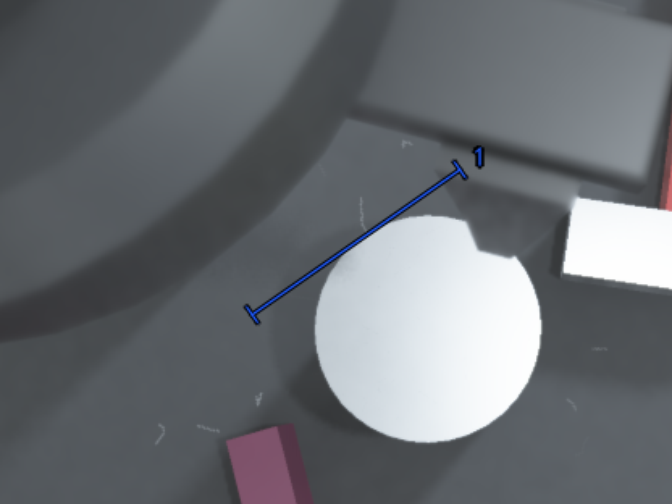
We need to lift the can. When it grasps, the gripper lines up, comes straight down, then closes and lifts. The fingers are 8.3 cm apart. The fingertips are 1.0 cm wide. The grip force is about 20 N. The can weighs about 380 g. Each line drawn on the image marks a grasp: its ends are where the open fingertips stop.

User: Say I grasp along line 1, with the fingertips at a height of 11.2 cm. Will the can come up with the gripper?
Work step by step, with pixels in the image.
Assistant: Open fingertips: (252, 314) and (459, 169)
Way in: clear.
Between the pads: nothing. They close 0.2 cm short of it.
Answer: No
